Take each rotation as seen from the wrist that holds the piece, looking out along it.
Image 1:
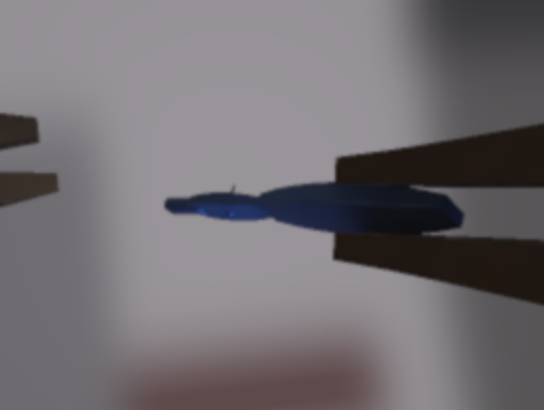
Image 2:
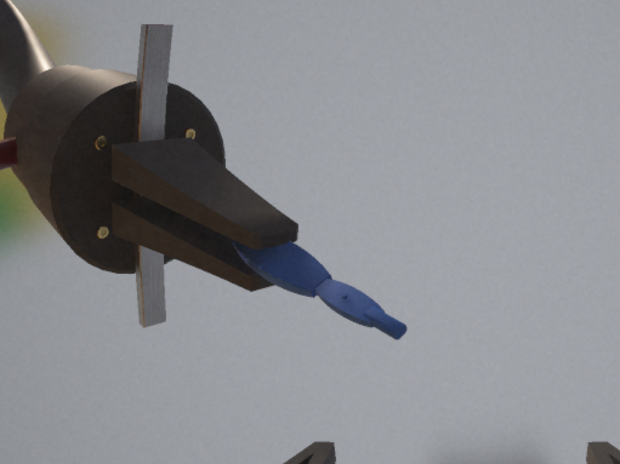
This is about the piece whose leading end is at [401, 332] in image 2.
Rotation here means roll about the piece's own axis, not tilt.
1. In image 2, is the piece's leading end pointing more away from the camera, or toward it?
Toward
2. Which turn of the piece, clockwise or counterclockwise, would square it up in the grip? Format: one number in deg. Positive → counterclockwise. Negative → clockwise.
27.4
